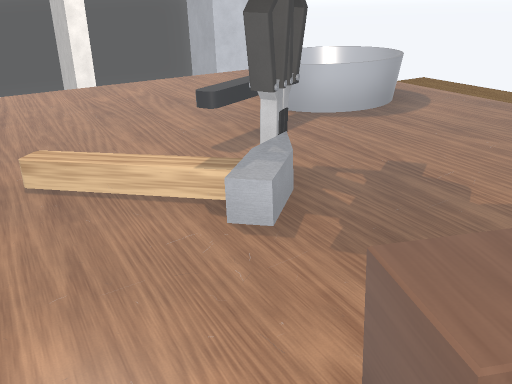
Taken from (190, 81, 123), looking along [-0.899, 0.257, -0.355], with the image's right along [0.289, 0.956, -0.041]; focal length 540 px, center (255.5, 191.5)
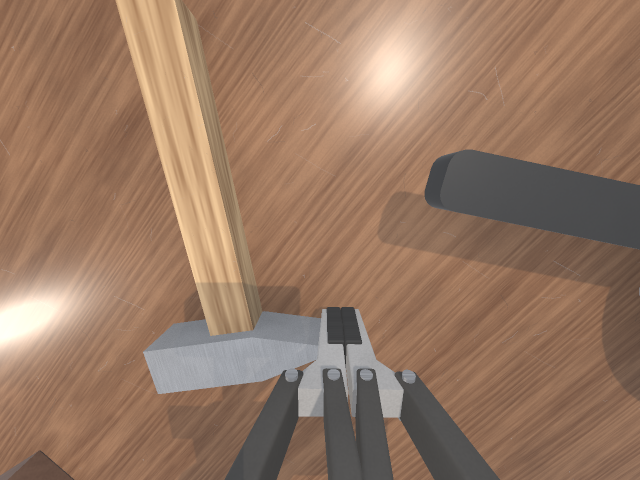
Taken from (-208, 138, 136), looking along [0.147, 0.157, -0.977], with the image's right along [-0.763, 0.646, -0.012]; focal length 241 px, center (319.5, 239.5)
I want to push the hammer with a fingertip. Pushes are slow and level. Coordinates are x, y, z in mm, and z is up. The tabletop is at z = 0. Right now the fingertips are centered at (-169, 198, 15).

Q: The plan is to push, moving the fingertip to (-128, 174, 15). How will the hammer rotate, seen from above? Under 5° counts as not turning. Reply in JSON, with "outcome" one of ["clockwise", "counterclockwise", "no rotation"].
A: {"outcome": "clockwise"}
